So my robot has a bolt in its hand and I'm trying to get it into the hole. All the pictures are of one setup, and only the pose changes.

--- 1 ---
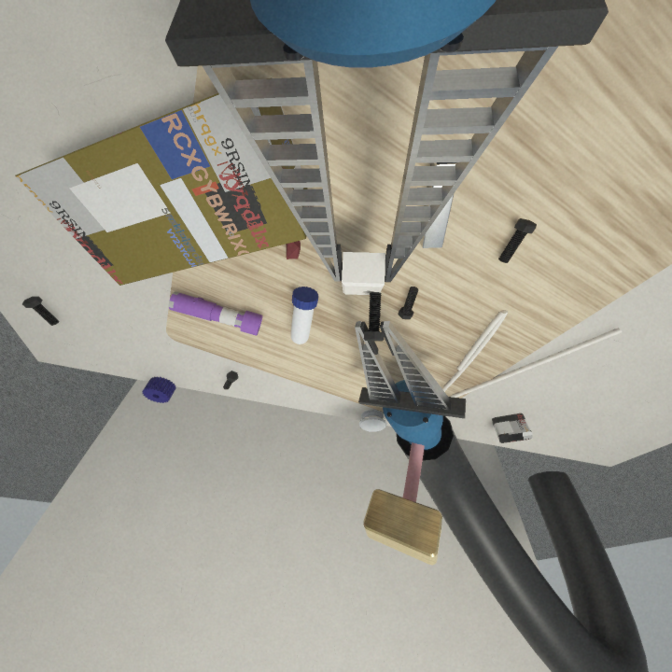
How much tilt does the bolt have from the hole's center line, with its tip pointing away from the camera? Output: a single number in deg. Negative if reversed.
0
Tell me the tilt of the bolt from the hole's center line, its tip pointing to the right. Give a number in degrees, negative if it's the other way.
0
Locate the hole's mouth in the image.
x=369, y=292
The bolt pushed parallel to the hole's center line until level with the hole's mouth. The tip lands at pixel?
x=375, y=292
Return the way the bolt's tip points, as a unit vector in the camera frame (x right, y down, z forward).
[0.05, -1.00, 0.06]

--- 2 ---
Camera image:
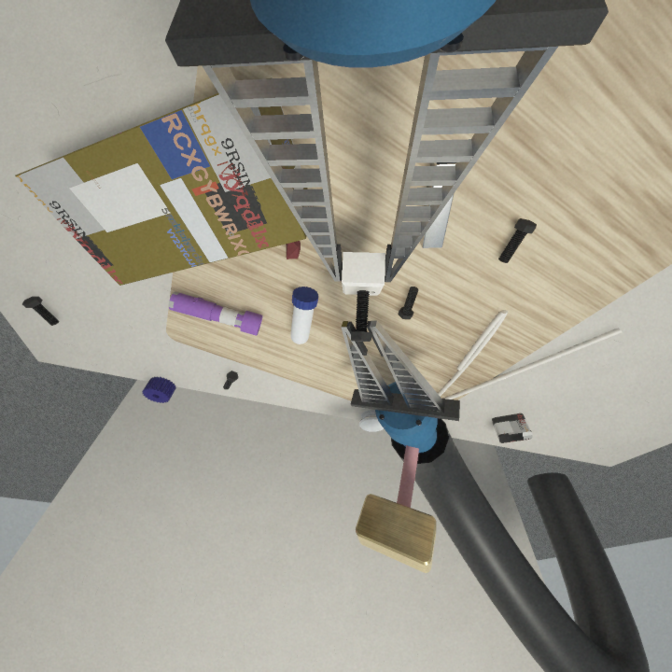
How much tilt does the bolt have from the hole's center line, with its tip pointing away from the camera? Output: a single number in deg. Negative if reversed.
0
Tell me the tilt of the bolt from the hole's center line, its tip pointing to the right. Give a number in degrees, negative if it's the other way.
0
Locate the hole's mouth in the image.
x=369, y=292
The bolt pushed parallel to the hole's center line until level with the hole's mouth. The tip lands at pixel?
x=363, y=289
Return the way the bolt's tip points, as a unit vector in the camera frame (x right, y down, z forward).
[0.06, -1.00, 0.05]

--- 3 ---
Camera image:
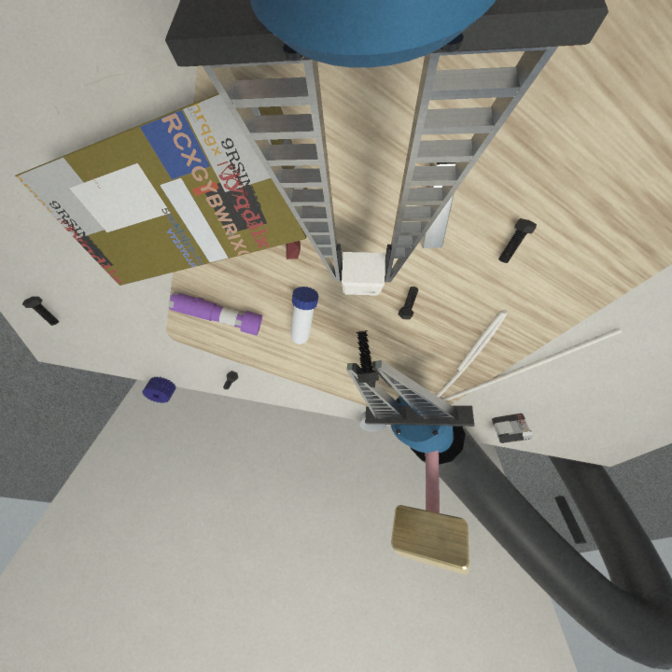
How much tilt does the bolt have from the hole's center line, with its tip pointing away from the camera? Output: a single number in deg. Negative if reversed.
-3
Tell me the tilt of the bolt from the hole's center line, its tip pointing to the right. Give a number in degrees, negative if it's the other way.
-10
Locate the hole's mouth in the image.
x=369, y=292
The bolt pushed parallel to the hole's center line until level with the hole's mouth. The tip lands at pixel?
x=363, y=289
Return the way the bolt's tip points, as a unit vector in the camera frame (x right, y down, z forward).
[-0.13, -0.99, 0.02]

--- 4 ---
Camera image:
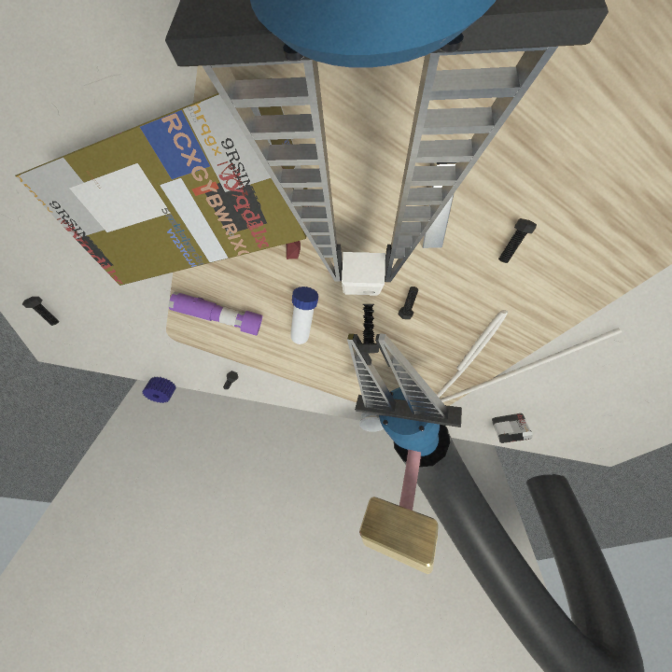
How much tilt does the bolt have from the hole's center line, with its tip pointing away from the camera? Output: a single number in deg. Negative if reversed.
-8
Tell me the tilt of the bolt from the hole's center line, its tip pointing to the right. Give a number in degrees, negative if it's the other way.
-3
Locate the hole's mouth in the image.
x=369, y=292
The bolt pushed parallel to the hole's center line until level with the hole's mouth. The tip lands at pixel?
x=369, y=291
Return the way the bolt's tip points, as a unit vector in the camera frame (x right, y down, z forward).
[-0.01, -1.00, -0.07]

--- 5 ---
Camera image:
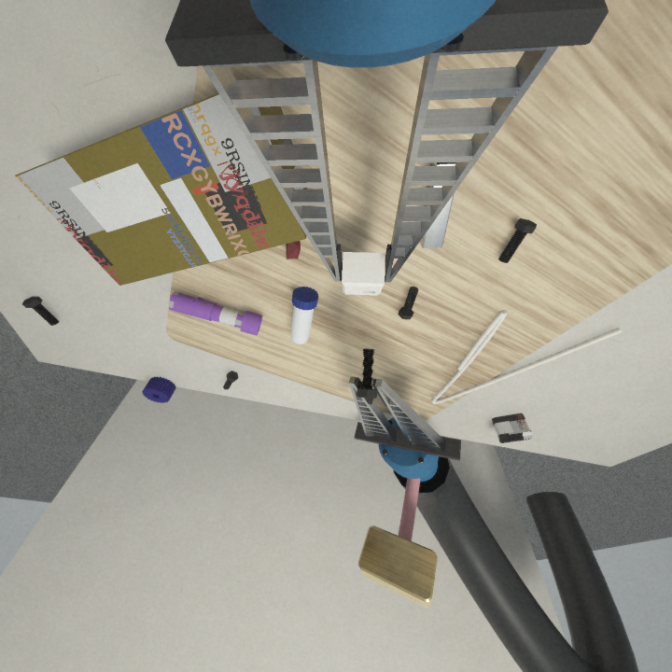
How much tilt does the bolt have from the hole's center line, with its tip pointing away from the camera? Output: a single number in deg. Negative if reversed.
4
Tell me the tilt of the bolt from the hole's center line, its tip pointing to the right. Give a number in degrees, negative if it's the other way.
0
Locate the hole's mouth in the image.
x=369, y=292
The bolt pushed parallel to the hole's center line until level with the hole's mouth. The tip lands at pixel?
x=371, y=293
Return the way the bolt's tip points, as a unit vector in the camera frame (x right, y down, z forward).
[0.06, -0.99, 0.13]

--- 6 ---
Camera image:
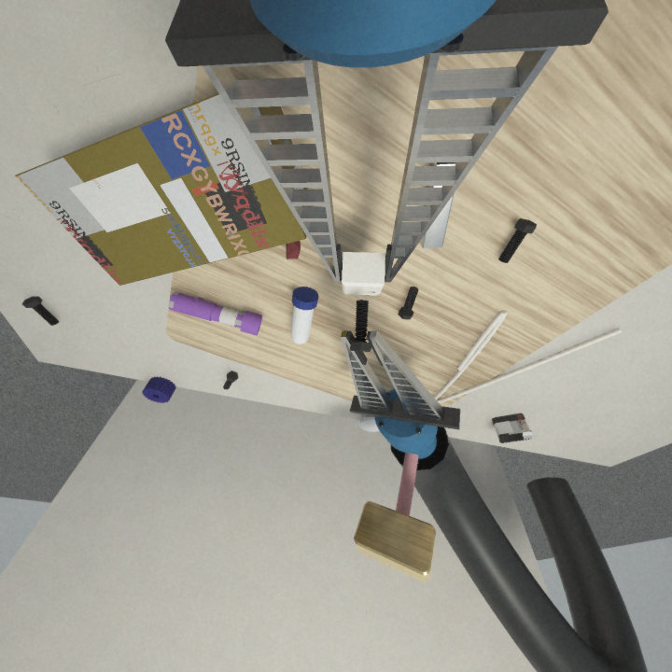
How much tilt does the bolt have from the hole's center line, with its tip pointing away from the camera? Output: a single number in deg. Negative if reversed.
0
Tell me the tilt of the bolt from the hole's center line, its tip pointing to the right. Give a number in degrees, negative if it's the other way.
0
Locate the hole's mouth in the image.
x=369, y=292
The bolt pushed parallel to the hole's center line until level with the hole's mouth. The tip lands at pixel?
x=363, y=288
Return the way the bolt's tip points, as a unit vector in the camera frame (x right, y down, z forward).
[0.05, -1.00, 0.06]

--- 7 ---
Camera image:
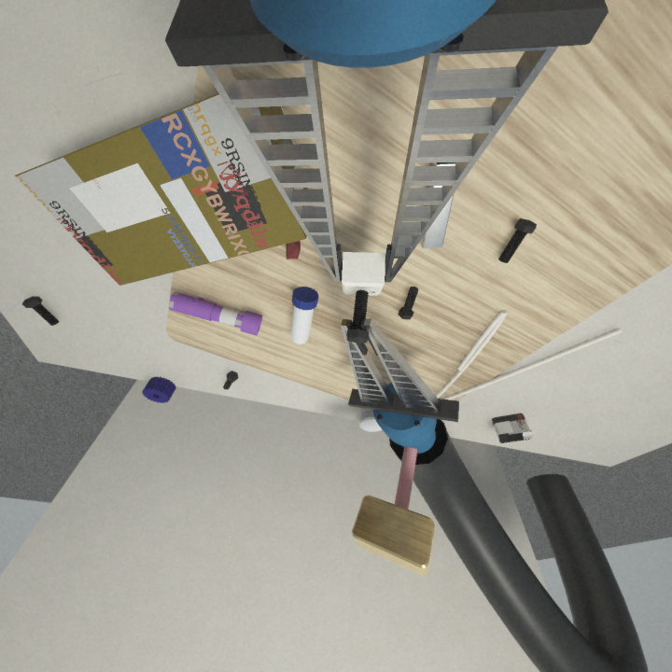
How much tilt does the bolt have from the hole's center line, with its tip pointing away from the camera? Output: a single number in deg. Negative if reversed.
10
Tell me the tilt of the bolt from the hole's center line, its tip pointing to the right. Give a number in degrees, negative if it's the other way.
3
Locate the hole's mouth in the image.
x=369, y=292
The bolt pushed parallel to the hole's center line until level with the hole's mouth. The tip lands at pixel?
x=362, y=288
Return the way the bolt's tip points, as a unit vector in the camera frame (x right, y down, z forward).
[0.12, -0.97, 0.22]

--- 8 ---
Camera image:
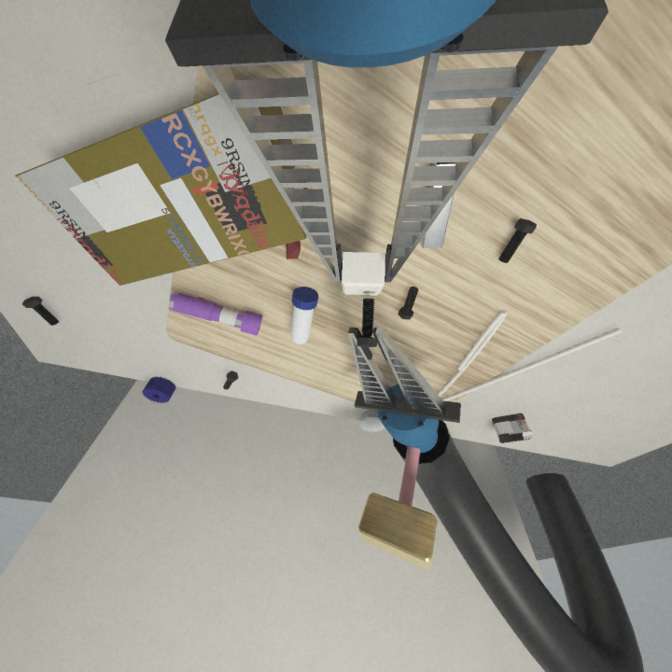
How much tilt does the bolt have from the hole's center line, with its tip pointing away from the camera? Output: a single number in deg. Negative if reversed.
0
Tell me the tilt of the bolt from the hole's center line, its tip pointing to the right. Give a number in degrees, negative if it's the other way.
0
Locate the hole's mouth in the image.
x=369, y=292
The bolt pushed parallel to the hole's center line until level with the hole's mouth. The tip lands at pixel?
x=369, y=292
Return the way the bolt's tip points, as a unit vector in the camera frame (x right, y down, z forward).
[0.05, -1.00, 0.06]
